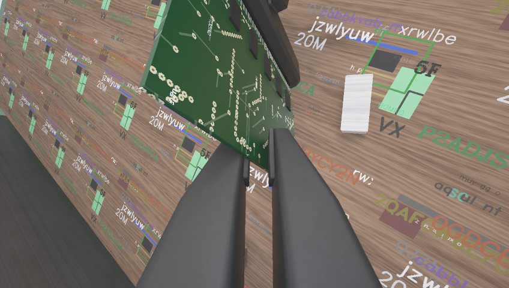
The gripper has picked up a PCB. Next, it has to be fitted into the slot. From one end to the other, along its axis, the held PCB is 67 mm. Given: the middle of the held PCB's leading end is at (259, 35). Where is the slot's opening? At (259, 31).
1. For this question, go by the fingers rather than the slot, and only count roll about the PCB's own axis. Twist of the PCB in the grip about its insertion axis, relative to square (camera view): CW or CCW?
CCW
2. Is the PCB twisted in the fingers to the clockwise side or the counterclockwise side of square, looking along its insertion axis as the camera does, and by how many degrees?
the counterclockwise side, 27 degrees
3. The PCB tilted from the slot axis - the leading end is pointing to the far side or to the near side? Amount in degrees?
0°
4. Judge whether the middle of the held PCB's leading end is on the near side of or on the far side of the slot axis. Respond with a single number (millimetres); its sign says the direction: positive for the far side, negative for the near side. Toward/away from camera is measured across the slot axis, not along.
-2.4
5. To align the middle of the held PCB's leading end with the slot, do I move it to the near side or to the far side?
far side
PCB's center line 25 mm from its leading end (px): (259, 74)
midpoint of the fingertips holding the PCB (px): (259, 135)
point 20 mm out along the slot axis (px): (259, 59)
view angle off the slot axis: 35°
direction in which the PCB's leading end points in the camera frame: [0.01, -0.90, 0.43]
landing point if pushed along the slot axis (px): (259, 27)
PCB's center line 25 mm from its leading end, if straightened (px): (259, 73)
